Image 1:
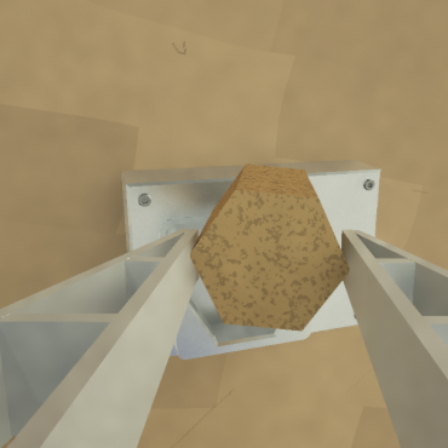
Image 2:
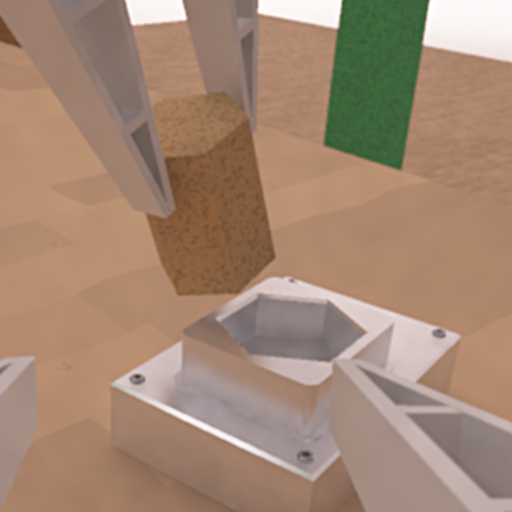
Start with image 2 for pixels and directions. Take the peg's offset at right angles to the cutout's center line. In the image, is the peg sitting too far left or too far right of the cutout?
Left
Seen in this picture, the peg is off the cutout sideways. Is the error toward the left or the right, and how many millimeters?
Toward the left, 23 mm
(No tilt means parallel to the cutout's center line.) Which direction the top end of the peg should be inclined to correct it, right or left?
It should be inclined to the right.
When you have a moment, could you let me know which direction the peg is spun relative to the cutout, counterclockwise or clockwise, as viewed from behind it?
Clockwise
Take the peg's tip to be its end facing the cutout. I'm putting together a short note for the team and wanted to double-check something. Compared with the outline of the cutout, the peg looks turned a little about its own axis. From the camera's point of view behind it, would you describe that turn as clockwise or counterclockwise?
Clockwise
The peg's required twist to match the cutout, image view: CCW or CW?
CCW
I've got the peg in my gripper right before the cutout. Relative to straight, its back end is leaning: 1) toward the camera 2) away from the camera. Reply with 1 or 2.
1
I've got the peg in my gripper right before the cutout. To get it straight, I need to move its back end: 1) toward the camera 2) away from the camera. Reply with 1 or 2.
2
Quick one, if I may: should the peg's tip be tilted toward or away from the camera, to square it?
Toward
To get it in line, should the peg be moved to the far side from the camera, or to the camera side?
To the camera side, 19 mm.
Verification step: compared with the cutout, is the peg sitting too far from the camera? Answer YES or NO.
YES
